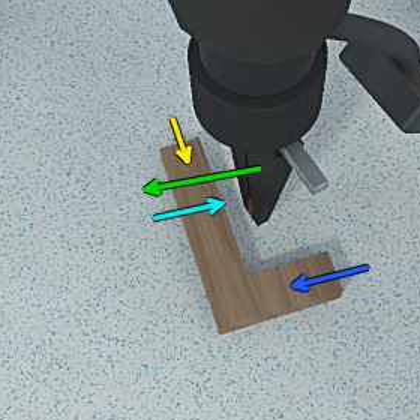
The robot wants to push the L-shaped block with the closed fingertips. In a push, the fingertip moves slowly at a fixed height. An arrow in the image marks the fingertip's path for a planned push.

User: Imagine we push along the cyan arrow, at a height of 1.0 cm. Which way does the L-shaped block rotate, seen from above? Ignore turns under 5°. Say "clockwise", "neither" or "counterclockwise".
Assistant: clockwise

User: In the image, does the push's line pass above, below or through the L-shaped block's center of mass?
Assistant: Above it

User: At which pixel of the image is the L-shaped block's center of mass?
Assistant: (232, 247)

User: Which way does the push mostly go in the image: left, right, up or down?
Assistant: right

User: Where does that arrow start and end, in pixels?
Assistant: From (155, 218) to (221, 203)
